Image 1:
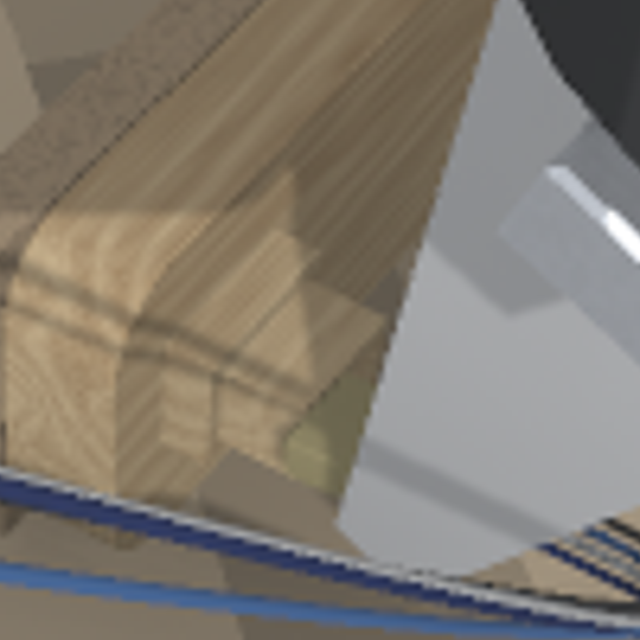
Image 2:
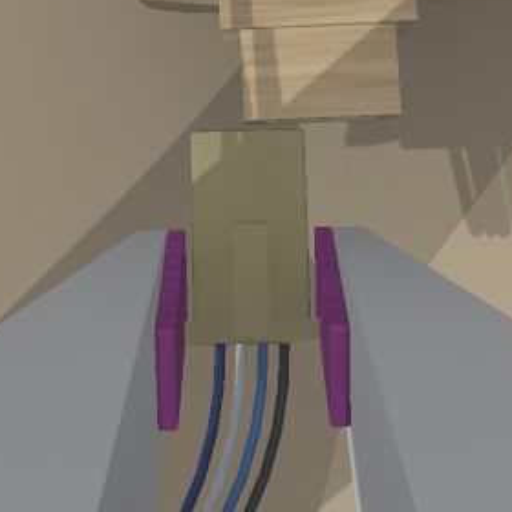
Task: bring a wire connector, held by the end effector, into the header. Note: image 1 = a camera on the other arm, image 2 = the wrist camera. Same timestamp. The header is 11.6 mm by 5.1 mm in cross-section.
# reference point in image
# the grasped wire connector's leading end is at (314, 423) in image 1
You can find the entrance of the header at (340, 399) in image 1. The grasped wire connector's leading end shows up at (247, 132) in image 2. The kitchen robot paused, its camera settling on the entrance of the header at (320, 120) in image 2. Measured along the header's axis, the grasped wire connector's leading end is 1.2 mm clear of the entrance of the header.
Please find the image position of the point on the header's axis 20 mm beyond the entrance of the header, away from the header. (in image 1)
(518, 491)
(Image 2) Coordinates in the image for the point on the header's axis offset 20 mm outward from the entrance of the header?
(331, 322)
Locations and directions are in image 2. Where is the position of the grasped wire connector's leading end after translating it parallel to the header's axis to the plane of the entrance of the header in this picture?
(247, 120)
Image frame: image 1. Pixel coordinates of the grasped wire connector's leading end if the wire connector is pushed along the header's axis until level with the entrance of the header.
(303, 417)
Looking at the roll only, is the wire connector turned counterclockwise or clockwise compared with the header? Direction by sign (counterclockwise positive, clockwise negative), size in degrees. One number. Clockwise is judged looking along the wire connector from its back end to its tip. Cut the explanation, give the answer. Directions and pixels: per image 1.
0
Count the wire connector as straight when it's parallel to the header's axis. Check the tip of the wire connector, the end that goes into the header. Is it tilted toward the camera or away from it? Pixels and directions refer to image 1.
Away from it
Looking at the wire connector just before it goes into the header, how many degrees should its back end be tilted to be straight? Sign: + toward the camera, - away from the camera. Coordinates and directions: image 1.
-7°
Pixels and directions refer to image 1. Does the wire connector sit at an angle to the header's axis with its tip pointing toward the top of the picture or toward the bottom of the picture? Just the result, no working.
down
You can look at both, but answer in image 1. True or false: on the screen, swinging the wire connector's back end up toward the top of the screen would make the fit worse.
True
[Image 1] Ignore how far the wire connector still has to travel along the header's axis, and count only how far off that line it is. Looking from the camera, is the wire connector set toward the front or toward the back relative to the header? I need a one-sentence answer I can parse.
It is set toward the front.
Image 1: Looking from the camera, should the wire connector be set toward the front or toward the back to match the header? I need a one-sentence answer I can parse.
It should be set toward the back.
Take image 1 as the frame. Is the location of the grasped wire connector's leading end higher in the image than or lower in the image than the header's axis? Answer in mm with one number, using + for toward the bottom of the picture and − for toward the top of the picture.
+3.1
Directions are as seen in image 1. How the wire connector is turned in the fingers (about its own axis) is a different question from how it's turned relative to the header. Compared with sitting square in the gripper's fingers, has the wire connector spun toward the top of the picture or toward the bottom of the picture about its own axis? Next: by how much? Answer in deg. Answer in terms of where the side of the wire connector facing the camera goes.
0°
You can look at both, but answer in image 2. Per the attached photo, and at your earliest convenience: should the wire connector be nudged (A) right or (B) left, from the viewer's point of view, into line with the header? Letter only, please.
A
